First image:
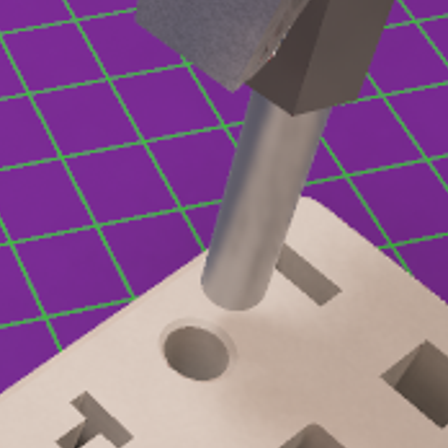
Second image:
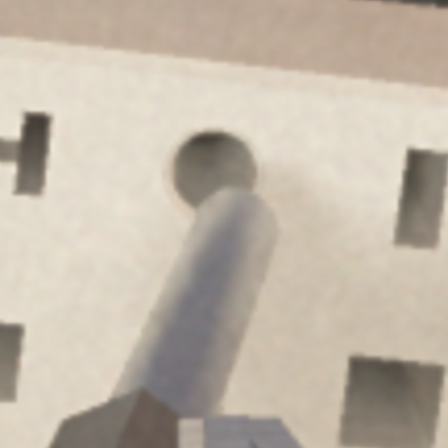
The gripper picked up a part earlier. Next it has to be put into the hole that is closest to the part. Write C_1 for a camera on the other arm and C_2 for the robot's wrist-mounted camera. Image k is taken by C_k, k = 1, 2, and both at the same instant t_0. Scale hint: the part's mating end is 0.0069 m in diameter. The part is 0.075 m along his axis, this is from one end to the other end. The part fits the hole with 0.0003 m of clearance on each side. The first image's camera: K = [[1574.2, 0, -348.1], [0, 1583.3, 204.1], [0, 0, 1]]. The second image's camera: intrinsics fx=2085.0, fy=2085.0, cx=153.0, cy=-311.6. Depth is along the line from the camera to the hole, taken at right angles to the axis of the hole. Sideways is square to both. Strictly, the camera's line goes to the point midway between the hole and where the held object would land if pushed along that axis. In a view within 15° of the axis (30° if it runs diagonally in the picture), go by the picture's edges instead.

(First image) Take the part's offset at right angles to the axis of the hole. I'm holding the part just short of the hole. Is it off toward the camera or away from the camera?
It's off away from the camera.
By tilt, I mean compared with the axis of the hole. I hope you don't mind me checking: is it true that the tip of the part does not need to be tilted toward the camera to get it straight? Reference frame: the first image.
No
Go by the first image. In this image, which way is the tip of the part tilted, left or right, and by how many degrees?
Right, 3.8 degrees
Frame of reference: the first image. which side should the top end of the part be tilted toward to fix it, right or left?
right
